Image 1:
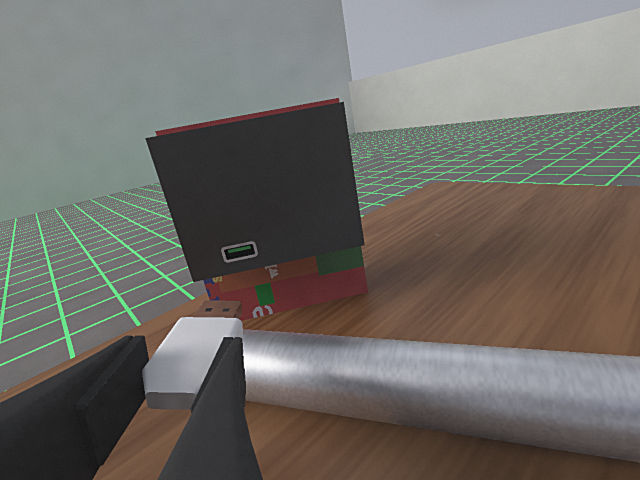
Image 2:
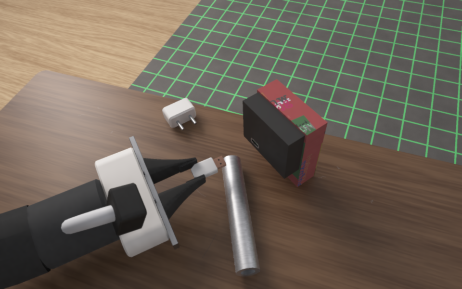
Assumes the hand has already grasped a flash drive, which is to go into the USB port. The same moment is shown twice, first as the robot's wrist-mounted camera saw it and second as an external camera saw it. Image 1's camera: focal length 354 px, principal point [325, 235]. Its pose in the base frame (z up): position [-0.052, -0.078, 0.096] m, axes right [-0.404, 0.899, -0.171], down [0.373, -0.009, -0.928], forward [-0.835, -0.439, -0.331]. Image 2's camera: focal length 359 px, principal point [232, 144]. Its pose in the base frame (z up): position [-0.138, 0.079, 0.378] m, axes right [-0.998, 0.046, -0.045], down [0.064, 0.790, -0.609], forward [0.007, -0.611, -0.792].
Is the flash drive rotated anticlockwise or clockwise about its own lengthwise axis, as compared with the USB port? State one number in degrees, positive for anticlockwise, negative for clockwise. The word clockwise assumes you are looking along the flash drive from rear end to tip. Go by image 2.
-10
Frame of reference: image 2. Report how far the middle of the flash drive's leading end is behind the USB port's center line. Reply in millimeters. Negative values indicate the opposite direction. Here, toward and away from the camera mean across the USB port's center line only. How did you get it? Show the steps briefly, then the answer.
Image 2: tip at [224, 160], USB port at [254, 143]
Image 1: tip at [223, 306], USB port at [239, 251]
Let g be the gap along the axis, d the offset away from image 2's camera, and s the offset downward in image 2
s ≈ -0.5 mm
In image 2 it looks 40.2 mm out along the axis: 0.93 g + 0.37 d = 40.2
In image 1 it looks 18.0 mm out along the axis: 0.36 g + 0.93 d + 0.07 s = 18.0
Solving: g = 42.0 mm, d = 3.1 mm
So: 3.1
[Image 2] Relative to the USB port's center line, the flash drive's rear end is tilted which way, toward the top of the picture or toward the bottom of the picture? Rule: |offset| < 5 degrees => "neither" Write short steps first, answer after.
Tip at [224, 160]
30 mm back along its center line: [200, 170]
If it were straight, that would be at [202, 173]
The difference has a component of 3.5 px toward the top of the picture
At about 0.9 px/mm, that's 3.5 / 0.9 = 3.9 mm
Its rear end leans asin(3.9 / 30) = 7° that way, so its tip points toward the bottom of the picture
So: up
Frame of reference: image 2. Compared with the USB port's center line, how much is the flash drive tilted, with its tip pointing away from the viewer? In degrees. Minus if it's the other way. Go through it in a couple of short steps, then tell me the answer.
If it were straight, the flash drive would be seen about 74° from end-on
It's seen about 78° from end-on
Its rear end leans 78 - 74 = 4° away from the viewer, so its tip points toward the viewer
So: -4
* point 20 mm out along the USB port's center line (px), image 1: [234, 270]
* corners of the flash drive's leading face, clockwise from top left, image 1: [203, 300], [241, 300], [242, 312], [205, 312]
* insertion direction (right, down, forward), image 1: [-0.14, -0.31, 0.94]
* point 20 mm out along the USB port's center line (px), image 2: [240, 151]
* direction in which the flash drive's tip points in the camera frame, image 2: [0.90, -0.37, 0.24]
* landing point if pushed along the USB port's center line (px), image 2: [253, 143]
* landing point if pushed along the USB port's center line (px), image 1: [236, 257]
